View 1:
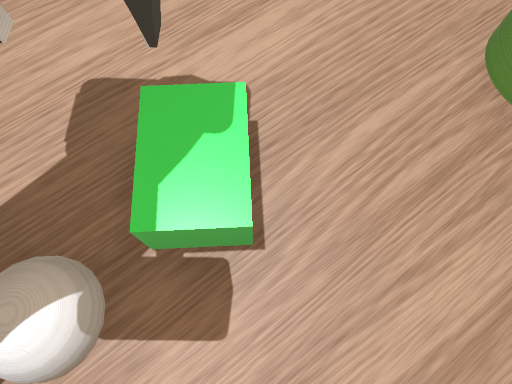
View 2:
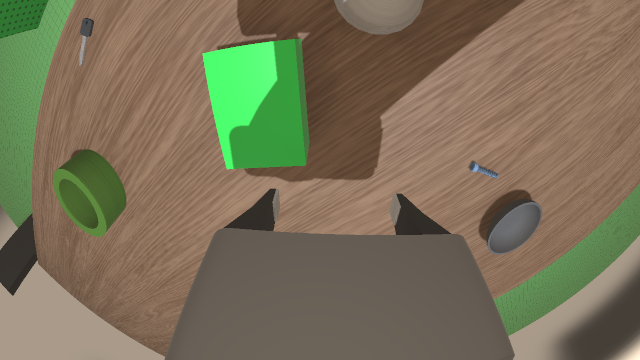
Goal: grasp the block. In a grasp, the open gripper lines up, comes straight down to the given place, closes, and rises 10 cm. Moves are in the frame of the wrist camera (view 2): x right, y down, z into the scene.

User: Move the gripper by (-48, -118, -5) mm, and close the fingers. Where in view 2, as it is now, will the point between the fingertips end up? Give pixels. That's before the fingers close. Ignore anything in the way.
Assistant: (263, 25)

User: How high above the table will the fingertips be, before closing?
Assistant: 18 mm

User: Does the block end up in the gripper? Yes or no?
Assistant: No
